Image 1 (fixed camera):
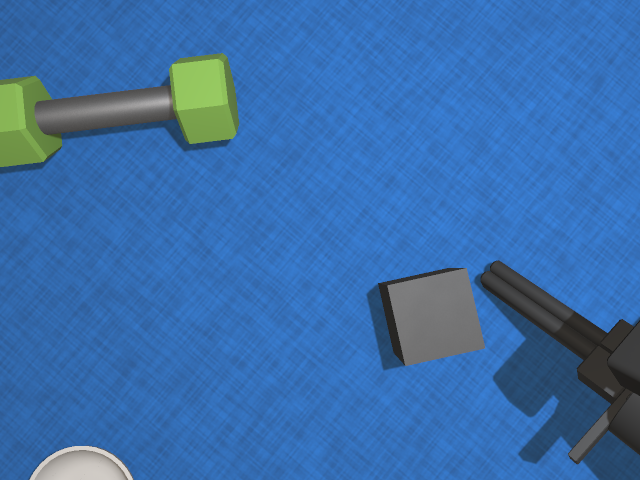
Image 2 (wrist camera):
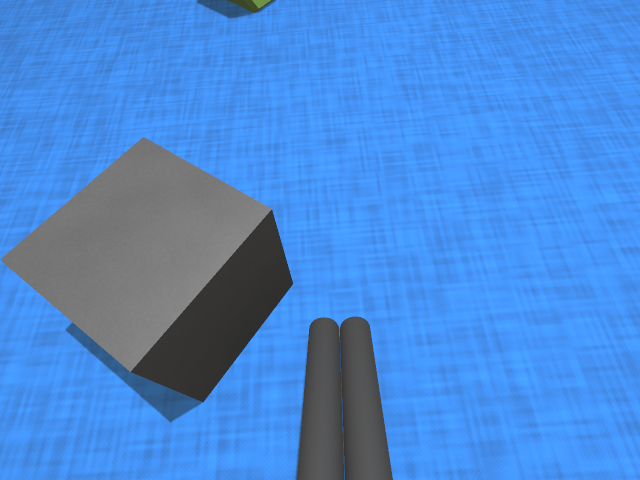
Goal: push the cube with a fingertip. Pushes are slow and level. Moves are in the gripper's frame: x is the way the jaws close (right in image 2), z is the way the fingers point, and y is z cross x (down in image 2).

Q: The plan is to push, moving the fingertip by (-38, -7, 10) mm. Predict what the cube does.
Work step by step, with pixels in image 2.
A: The push goes from (339, 337) to (238, 307).
In image 2, it goes mostly left.
The center of mass is at (174, 274). Projected to the push's height, it's at (193, 295).
The push's line passes through the center of mass.
Pushing left, through the center of mass, slides it with almost no turn.
Answer: It slides along with almost no turn.
